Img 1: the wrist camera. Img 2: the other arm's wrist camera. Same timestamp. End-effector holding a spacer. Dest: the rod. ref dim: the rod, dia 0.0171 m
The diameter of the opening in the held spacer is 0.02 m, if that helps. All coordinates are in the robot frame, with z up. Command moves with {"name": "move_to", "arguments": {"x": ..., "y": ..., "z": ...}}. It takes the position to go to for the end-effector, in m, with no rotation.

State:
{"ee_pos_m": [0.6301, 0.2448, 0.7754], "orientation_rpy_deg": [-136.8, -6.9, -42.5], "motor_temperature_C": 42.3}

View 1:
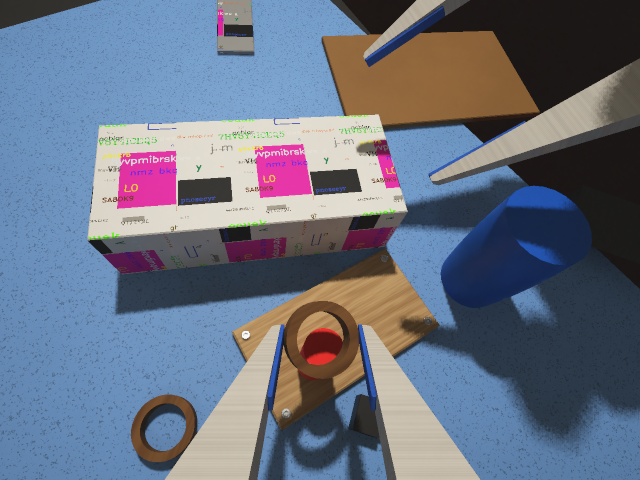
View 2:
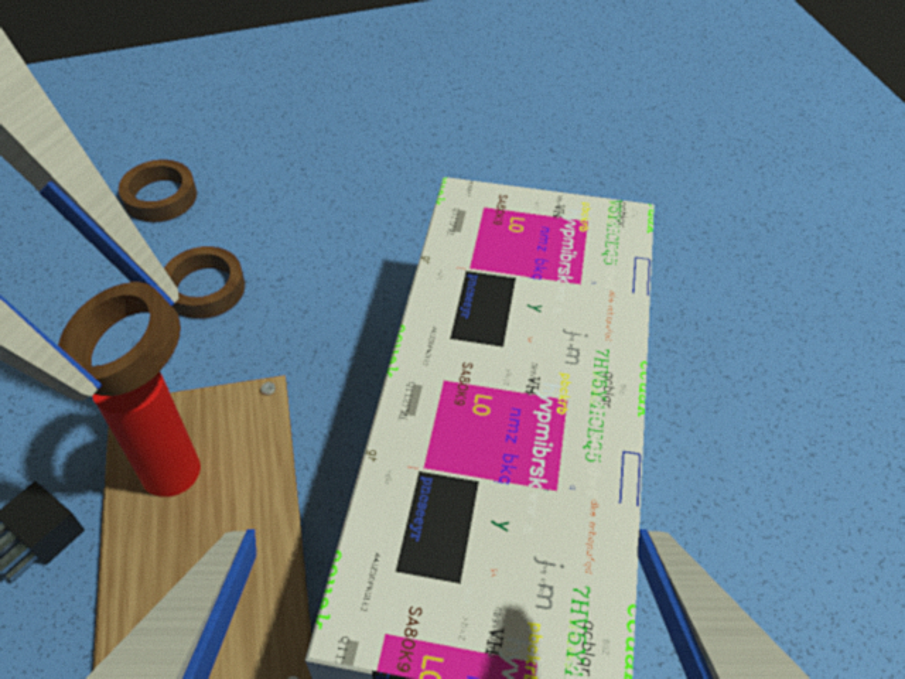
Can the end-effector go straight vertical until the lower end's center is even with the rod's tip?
{"name": "move_to", "arguments": {"x": 0.6301, "y": 0.2448, "z": 0.7634}}
